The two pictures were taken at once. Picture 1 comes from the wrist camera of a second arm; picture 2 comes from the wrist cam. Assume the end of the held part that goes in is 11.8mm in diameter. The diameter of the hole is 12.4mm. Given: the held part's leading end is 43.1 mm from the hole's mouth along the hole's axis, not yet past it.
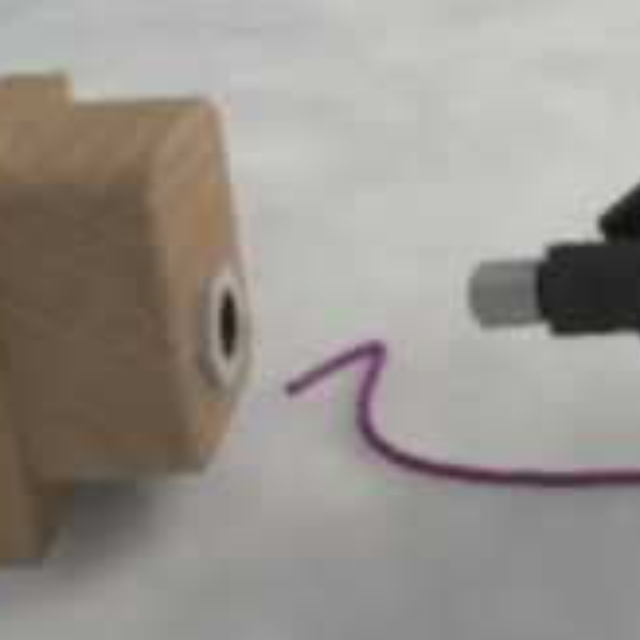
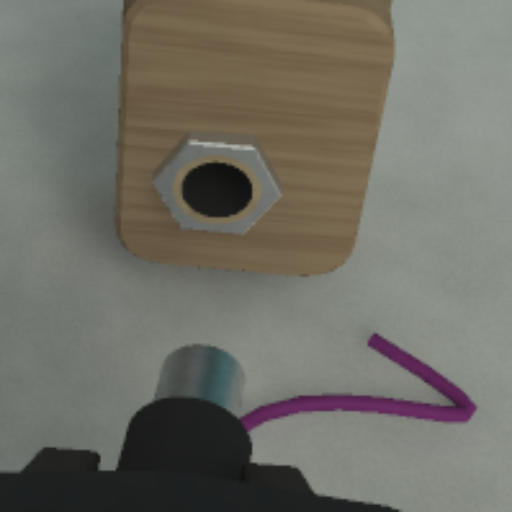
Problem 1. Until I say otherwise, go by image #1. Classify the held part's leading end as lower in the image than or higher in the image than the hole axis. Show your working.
Tip at (472, 295), hole at (228, 324)
Gap along the axis ≈ 43.1 mm
Pushed straight in, it lands at (225, 307)
Its miss has a component of 17.4 px up in the image
Scale that way ≈ 5.76 px/mm
Offset = 17.4 / 5.76 = 3.0 mm
So: Higher
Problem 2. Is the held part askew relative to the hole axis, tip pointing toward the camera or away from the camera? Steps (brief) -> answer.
If it were straight, the held part would be seen about 84° from end-on
It's seen about 77° from end-on
Its rear end leans 84 - 77 = 7° toward the camera, so its tip points away from the camera
So: Away
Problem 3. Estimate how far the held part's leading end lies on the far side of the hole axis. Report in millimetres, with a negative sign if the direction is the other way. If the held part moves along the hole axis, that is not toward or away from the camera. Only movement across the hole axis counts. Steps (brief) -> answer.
Image #1: tip at (472, 295), hole at (228, 324)
Image #2: tip at (205, 367), hole at (216, 190)
Let g be the gap along the axis, d the offset away from image #1's camera, and s the offset downward in image #1
s ≈ -3.0 mm
In image #1 it looks 41.2 mm out along the axis: 0.97 g + 0.26 d = 41.2
In image #2 it looks 0.2 mm across the axis (right is positive): 0.88 d - 0.48 s = 0.2
Solving: g = 42.9 mm, d = -1.4 mm
So: -1.4
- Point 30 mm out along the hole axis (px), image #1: (399, 316)
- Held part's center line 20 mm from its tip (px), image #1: (585, 288)
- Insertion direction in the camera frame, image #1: [-1.00, 0.04, -0.02]
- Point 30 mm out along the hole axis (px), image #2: (207, 316)
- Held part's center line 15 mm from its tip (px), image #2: (187, 448)
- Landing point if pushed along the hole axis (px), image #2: (218, 175)
